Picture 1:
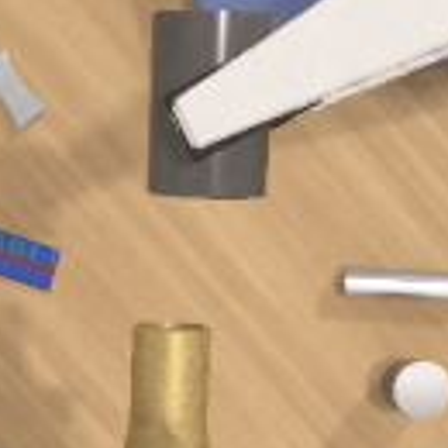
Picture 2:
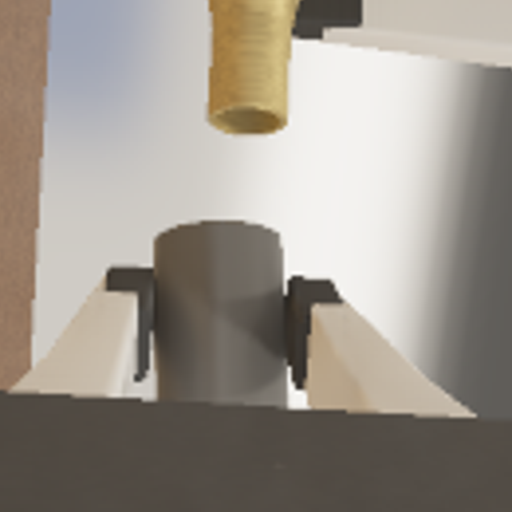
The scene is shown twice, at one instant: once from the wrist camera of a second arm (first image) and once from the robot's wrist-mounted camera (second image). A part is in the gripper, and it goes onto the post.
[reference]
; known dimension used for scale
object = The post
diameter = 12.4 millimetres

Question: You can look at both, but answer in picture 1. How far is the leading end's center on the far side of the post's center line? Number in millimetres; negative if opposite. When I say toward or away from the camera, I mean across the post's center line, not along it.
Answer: 3.6
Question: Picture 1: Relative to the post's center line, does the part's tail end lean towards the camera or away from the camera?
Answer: Towards
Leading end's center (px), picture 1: [206, 194]
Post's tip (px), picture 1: [172, 326]
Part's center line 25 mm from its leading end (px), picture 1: [213, 24]
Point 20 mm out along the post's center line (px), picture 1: [177, 195]
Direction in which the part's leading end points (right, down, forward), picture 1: [-0.03, 0.96, 0.29]
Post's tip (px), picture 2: [247, 121]
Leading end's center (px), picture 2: [217, 239]
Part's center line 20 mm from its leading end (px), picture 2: [221, 375]
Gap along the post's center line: 20.4 mm
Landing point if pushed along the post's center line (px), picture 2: [224, 109]
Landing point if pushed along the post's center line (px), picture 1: [199, 324]
